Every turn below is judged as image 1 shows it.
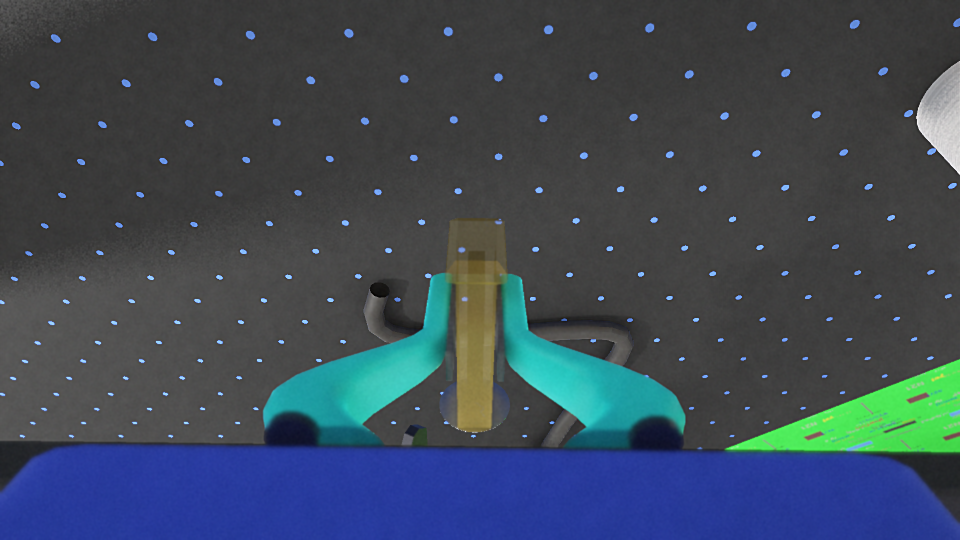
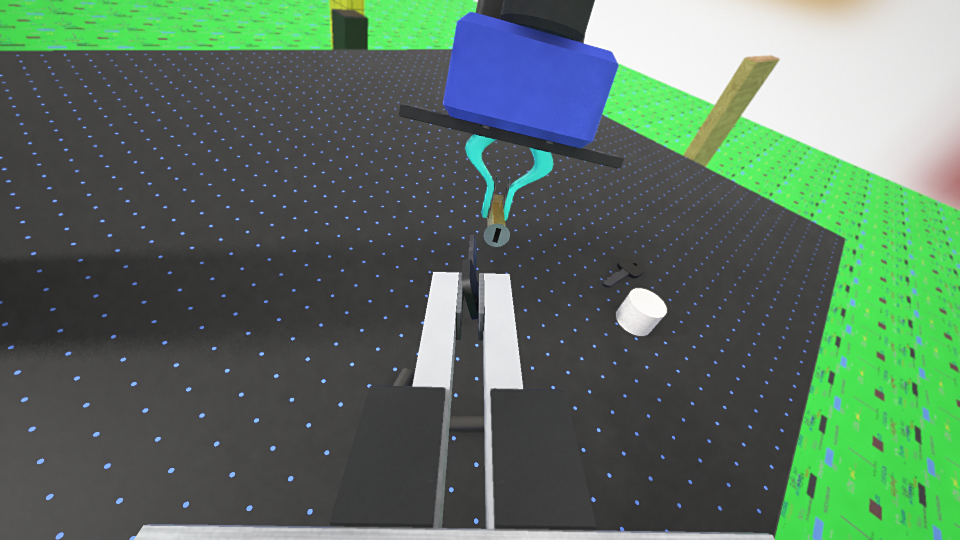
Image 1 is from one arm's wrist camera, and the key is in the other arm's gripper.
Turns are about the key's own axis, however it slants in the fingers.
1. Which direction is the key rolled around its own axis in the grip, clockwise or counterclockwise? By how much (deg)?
14° clockwise
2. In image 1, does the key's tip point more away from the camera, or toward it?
toward
